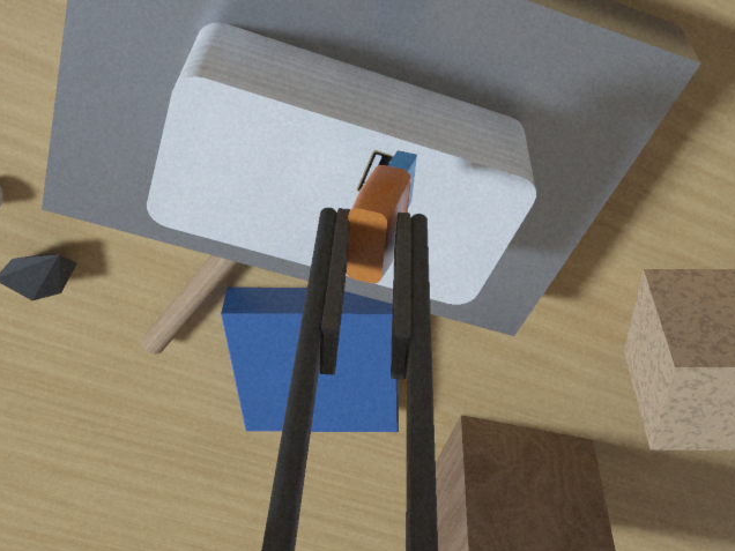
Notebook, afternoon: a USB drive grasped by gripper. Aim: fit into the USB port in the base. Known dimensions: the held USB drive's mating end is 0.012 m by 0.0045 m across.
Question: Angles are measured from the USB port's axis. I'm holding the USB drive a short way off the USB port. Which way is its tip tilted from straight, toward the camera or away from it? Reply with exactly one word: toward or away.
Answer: away
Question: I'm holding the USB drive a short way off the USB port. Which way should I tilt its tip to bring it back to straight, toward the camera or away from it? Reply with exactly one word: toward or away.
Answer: toward
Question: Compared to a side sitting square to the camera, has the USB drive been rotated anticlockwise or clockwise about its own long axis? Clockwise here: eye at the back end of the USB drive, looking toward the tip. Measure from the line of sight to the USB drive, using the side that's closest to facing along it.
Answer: anticlockwise
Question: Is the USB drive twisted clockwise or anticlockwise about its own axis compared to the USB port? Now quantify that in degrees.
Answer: anticlockwise, 16 deg
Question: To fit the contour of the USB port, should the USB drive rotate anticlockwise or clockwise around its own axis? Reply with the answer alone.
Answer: clockwise
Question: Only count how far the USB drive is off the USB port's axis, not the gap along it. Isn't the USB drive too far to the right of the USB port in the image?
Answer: Yes
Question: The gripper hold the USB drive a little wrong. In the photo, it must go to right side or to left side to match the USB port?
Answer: Left side
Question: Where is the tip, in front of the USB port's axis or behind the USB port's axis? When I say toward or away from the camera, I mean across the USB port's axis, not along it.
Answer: in front
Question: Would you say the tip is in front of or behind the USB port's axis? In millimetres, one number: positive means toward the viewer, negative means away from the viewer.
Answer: 9.6
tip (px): (404, 176)
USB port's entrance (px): (375, 174)
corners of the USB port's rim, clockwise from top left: (374, 150), (394, 157), (376, 196), (357, 190)
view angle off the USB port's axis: 37 deg
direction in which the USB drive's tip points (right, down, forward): [0.26, -0.46, 0.85]
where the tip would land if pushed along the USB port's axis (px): (405, 141)
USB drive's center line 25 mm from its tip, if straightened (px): (403, 255)
